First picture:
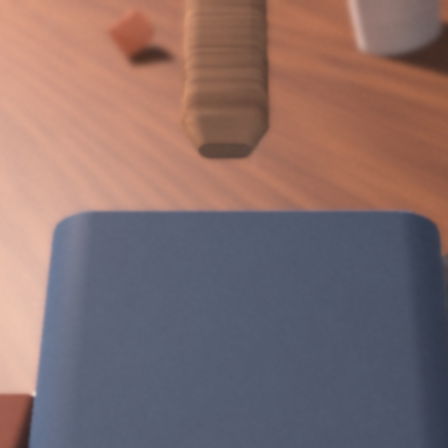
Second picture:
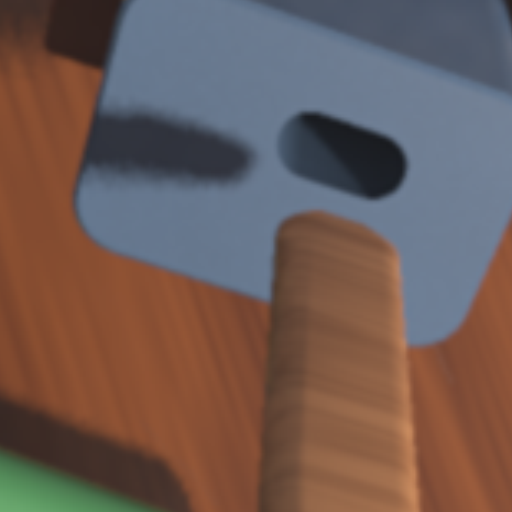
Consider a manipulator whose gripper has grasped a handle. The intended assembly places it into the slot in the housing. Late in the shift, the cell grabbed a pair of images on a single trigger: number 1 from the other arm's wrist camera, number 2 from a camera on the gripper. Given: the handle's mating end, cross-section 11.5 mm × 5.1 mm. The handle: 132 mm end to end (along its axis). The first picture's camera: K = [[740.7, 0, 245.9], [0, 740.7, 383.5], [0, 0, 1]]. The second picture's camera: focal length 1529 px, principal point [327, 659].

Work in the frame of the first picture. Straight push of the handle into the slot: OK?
Yes. It's lined up and straight, so guide it straight in.
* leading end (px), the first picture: [225, 151]
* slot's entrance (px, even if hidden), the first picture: [221, 261]
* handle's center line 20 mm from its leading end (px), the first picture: [225, 31]
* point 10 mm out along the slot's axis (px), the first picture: [222, 190]
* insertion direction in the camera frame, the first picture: [0.00, 0.93, -0.36]
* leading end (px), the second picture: [337, 231]
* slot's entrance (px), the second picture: [342, 156]
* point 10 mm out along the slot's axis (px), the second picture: [342, 197]
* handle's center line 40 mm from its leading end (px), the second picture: [338, 473]
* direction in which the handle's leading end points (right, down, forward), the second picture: [0.00, -0.65, 0.76]
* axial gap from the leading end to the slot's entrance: 16.4 mm
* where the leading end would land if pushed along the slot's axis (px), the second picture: [337, 161]
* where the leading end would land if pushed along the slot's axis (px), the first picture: [223, 263]
